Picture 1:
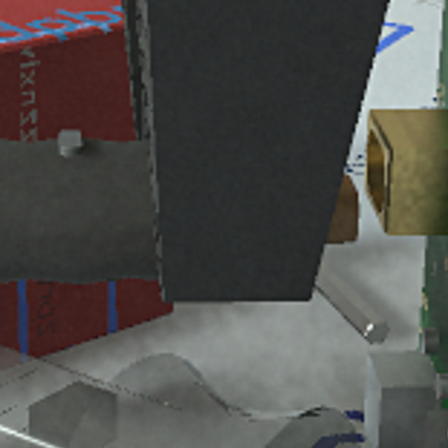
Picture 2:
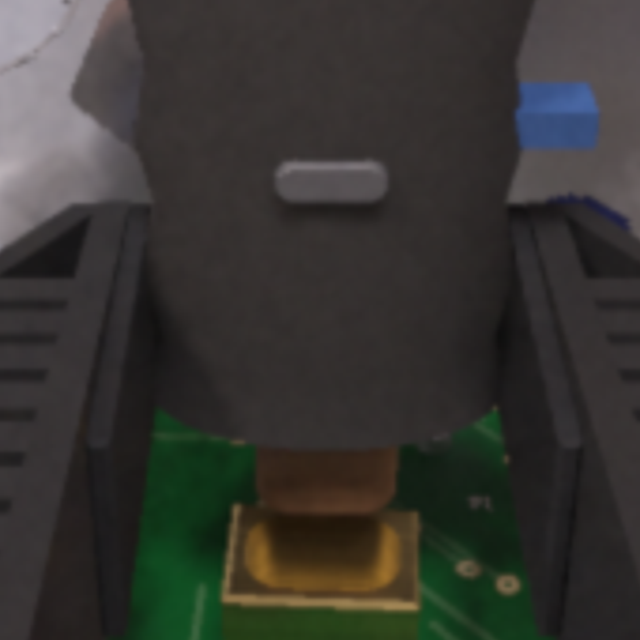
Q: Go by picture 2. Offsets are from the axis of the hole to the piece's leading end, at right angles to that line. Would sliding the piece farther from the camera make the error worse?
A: Yes
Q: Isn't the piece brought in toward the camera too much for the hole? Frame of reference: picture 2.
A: No
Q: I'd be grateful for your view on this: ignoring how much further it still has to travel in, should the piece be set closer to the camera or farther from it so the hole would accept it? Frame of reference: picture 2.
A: closer
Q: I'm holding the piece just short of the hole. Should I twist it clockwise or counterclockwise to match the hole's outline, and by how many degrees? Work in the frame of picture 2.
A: Clockwise, 3 degrees.
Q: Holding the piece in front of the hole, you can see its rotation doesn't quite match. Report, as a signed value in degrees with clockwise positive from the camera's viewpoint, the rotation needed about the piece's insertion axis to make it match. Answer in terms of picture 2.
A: +3 degrees
